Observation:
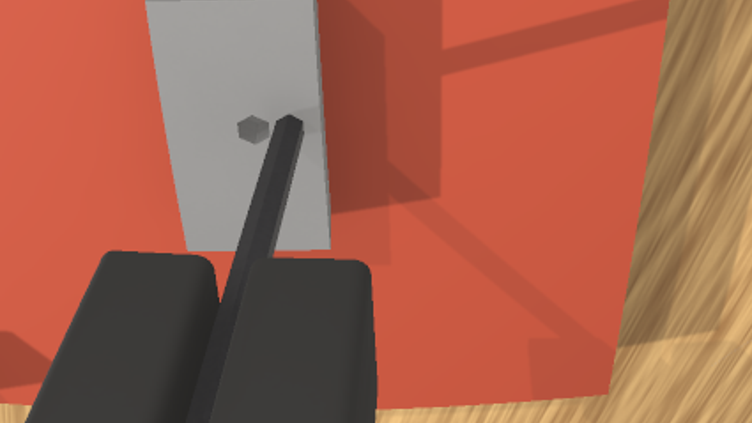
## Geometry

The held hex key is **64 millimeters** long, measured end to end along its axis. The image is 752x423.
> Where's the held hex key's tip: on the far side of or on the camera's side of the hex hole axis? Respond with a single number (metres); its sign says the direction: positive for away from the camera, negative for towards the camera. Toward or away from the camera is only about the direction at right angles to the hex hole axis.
-0.002

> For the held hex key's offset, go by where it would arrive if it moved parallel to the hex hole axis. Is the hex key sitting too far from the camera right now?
No

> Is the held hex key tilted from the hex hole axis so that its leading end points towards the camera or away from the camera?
away

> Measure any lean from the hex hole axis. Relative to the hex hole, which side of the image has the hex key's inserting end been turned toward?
Right

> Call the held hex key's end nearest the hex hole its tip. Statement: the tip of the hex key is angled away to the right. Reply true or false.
true

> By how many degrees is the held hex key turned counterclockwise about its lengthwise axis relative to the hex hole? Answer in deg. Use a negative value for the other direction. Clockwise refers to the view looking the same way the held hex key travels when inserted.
0
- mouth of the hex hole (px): x=253, y=130
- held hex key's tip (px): x=290, y=126
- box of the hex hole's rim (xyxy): [237, 116, 269, 143]
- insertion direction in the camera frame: [-0.09, -0.46, 0.88]
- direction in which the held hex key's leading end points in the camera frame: [-0.01, -0.35, 0.94]

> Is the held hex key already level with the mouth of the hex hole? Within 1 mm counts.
yes
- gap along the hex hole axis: 0.000 m
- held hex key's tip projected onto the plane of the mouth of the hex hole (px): x=290, y=125
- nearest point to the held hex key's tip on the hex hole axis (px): x=253, y=131
